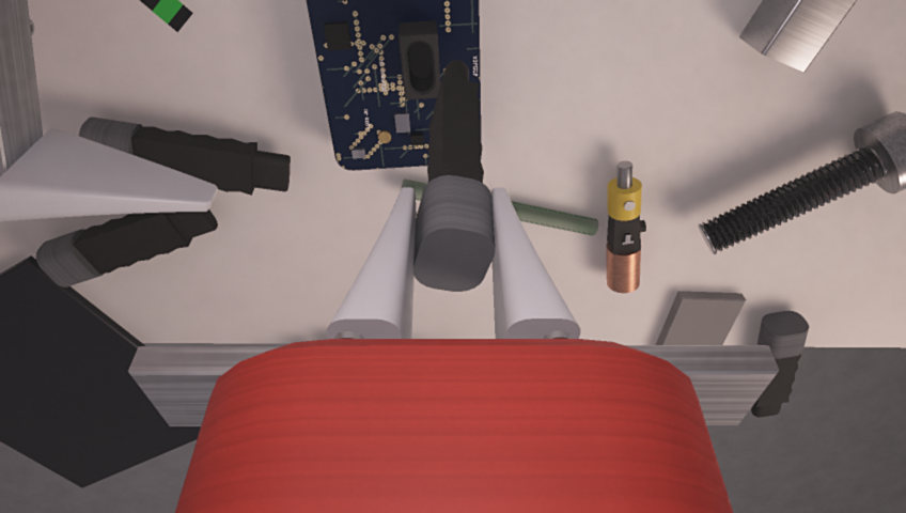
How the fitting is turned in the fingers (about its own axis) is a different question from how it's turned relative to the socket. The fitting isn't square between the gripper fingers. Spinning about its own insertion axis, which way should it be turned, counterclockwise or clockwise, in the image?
counterclockwise

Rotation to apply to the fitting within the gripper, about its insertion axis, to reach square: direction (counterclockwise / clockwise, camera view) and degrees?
counterclockwise, 14°

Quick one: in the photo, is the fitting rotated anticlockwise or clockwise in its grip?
It's rotated clockwise in its grip.

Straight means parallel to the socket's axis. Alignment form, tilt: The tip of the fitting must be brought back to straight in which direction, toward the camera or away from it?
The tip must be brought back 10° away from the camera.

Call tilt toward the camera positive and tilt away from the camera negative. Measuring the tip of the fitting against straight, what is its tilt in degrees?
+10°

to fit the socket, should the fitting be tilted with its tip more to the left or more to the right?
left

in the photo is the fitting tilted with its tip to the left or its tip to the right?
right

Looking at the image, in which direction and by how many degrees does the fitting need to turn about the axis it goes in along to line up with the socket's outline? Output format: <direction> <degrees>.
counterclockwise 16

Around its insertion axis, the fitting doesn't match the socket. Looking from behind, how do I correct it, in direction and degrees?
Counter-clockwise by 16°

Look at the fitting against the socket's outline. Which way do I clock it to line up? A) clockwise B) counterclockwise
B

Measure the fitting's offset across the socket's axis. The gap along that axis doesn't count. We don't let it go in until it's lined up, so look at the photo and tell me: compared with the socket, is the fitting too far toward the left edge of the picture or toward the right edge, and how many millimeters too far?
Toward the right edge, 10 mm
